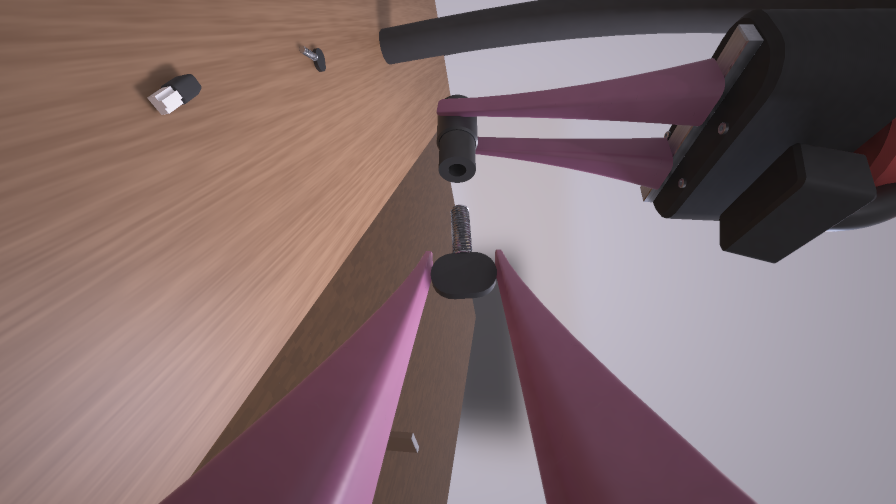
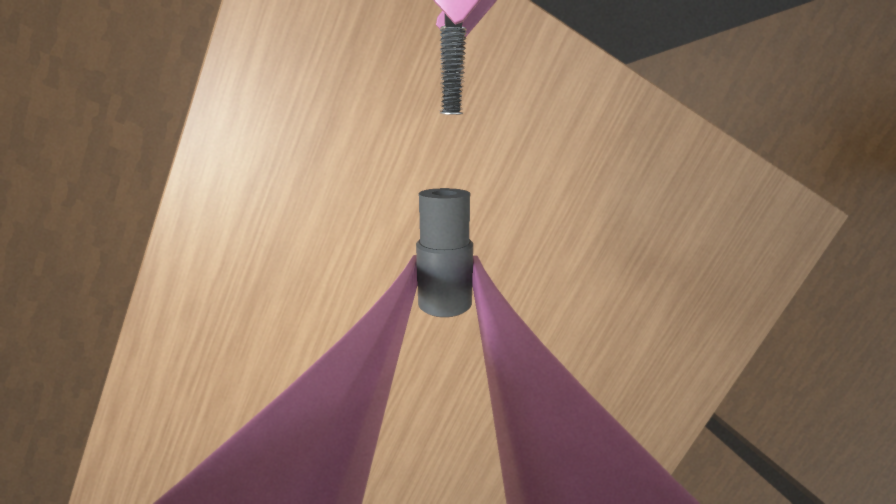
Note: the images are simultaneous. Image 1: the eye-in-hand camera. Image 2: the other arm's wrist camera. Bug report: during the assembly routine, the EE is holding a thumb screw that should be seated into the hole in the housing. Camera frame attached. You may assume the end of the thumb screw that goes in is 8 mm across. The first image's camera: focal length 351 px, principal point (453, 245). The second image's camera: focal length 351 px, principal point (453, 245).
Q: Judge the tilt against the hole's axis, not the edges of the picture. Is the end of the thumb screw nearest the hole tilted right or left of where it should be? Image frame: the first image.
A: left

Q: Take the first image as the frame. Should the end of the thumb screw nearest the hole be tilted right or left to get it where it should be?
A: right

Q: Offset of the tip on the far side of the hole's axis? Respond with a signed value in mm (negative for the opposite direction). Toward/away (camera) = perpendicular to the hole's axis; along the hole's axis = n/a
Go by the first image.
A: -2.4

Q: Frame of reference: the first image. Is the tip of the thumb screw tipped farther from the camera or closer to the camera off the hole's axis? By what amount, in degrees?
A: 1° farther
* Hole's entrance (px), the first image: (457, 170)
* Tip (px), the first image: (459, 209)
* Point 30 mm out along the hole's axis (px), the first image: (457, 222)
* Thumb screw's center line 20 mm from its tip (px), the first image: (462, 249)
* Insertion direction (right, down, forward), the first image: [0.00, -0.85, 0.52]
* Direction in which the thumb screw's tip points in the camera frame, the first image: [-0.04, -0.84, 0.54]
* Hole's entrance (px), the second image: (444, 192)
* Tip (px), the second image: (451, 114)
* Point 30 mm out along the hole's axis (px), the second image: (444, 97)
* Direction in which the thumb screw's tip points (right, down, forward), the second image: [-0.03, 0.92, 0.38]
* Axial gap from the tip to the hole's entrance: 25.1 mm
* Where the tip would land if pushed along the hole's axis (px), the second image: (451, 193)
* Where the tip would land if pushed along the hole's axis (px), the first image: (459, 166)
